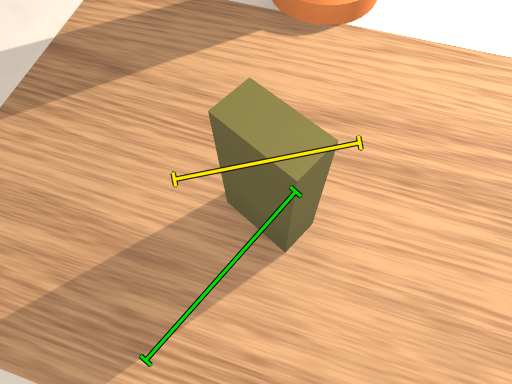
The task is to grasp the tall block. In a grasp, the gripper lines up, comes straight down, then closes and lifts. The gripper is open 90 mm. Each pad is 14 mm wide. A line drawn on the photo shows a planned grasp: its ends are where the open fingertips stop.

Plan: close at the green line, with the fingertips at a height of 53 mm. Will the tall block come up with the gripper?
No.
